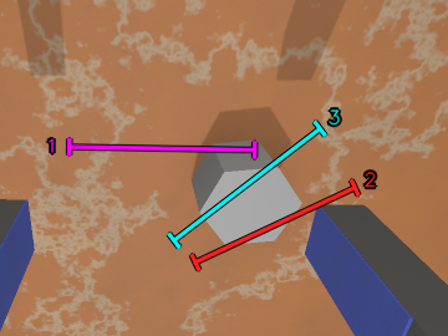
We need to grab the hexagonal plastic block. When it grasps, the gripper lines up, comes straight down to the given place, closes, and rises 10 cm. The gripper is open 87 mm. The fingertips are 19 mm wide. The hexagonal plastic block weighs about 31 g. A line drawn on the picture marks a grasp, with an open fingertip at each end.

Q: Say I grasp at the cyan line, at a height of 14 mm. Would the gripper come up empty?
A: No
